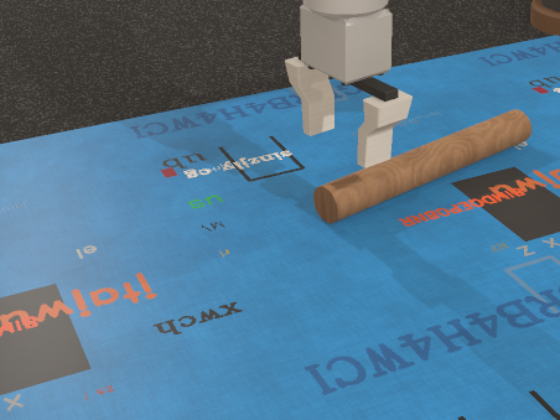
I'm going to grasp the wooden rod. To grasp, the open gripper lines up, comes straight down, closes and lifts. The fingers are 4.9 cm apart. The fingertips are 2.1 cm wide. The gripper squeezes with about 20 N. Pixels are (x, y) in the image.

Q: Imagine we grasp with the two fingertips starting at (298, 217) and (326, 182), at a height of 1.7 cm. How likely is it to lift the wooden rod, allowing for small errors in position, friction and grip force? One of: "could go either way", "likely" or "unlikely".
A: unlikely
